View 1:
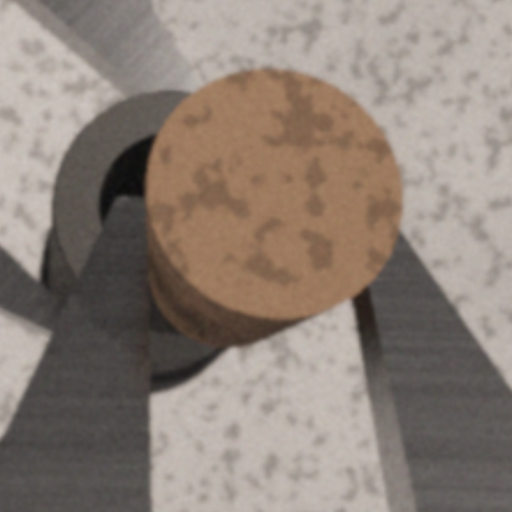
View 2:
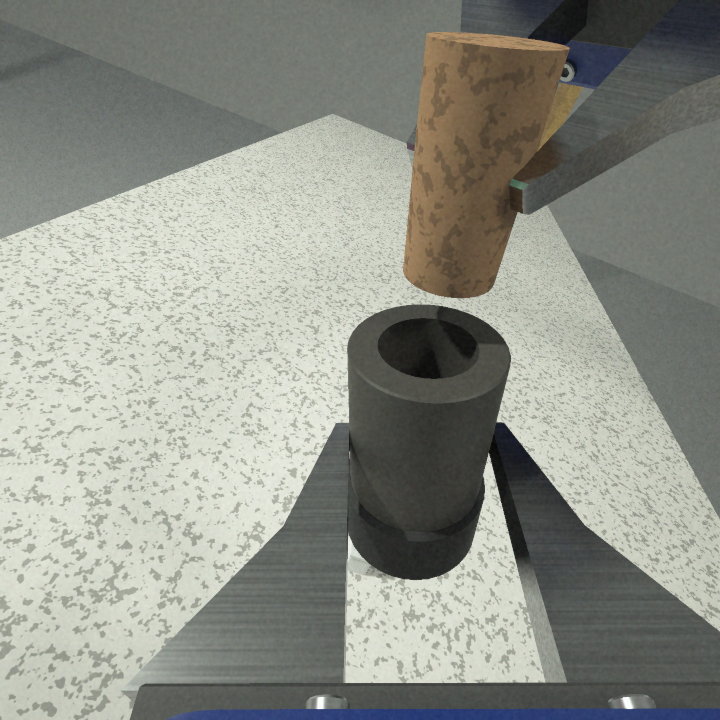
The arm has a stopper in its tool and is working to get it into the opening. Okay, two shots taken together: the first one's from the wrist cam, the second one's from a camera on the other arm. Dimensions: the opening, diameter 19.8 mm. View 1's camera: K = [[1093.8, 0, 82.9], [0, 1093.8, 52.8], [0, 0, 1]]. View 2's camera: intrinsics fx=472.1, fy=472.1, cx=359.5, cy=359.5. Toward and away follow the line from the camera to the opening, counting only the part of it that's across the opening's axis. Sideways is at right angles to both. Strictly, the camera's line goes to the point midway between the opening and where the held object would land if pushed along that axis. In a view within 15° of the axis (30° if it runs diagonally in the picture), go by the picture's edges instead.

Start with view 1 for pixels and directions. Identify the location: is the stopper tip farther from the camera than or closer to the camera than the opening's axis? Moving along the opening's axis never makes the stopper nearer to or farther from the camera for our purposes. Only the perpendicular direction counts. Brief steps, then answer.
View 1: leading end at [226, 266], opening at [176, 206]
View 2: leading end at [448, 274], opening at [428, 345]
Let g be the gap along the axis, d the offset away from view 1's camera, and s the offset to the right in view 1
s ≈ 8.6 mm
In view 1 it looks -3.9 mm out along the axis: 0.28 g + 0.95 d - 0.11 s = -3.9
In view 2 it looks 14.5 mm out along the axis: 0.81 g - 0.22 d + 0.55 s = 14.5
Solving: g = 10.4 mm, d = -6.2 mm
Answer: Closer
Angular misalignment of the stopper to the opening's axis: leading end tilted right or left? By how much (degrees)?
Right, 2°
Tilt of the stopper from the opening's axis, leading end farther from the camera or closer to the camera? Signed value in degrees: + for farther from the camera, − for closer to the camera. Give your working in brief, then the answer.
If it were straight, the stopper would be seen about 15° from end-on
It's seen about 11° from end-on
Its back end leans 15 - 11 = 4° closer to the camera, so its leading end points farther from the camera
Answer: 4
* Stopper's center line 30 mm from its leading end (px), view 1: [260, 210]
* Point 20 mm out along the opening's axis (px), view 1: [197, 159]
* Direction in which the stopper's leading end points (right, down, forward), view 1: [0.02, 0.35, 0.94]
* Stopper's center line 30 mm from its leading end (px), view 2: [483, 105]
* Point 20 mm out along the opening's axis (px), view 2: [438, 251]
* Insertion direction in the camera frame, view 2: [0.00, 0.78, 0.62]
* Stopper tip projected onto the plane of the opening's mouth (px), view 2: [442, 318]
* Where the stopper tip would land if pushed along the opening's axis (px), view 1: [213, 284]
